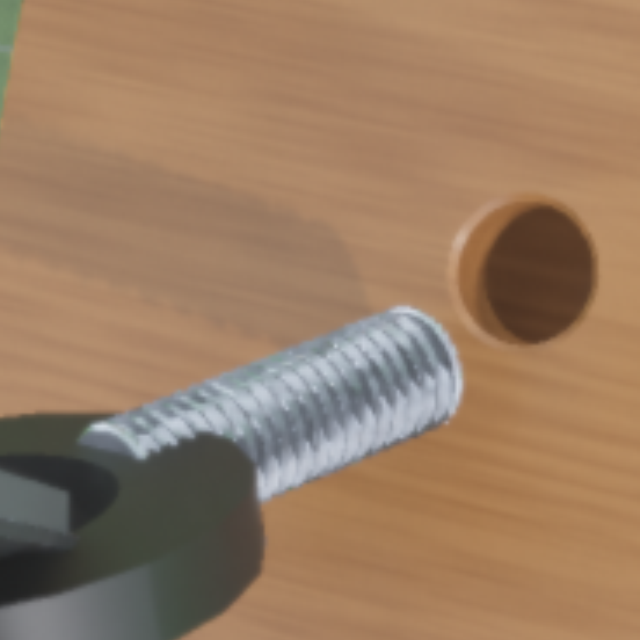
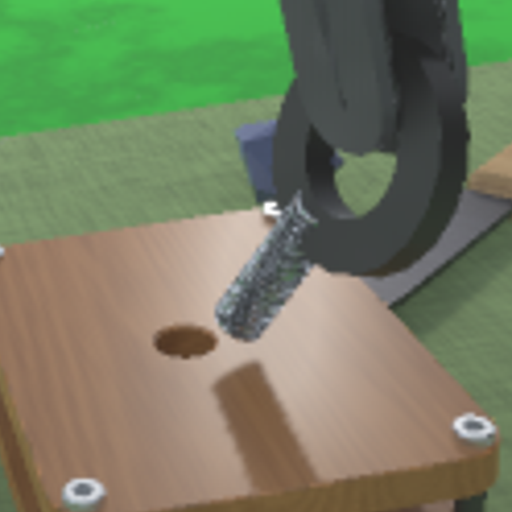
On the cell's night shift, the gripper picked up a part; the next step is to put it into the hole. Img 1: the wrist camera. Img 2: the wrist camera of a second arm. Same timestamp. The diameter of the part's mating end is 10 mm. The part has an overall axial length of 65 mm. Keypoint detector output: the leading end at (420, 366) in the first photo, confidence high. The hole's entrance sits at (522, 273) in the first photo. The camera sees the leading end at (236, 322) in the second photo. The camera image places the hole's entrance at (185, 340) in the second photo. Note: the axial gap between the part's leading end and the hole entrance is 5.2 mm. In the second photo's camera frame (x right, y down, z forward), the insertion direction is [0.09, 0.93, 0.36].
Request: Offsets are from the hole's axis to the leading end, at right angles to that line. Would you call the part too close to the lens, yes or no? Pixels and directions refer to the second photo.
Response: Yes

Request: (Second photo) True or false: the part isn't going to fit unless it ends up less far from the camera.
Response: False

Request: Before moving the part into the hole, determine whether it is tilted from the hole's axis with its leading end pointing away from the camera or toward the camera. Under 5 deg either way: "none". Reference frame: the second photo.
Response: Away

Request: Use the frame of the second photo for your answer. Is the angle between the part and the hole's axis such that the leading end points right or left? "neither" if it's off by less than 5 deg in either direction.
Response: Left

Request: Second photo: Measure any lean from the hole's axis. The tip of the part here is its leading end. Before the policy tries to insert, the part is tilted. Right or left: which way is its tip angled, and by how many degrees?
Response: Left, 28 degrees

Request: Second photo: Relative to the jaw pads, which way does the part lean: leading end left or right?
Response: Left

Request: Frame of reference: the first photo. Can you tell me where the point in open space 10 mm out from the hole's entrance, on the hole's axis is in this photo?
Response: (480, 267)

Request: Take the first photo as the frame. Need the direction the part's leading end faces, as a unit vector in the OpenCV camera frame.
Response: [0.71, -0.36, 0.60]

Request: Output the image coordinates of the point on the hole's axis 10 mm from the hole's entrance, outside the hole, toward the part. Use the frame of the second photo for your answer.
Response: (183, 293)

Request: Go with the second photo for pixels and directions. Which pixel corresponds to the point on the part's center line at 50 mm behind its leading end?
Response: (382, 127)

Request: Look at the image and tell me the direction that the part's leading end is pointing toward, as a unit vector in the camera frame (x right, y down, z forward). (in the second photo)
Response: [-0.34, 0.72, 0.60]

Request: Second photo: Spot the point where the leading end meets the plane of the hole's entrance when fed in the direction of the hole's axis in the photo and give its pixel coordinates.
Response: (237, 346)

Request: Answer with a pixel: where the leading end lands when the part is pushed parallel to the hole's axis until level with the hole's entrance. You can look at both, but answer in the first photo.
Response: (442, 366)
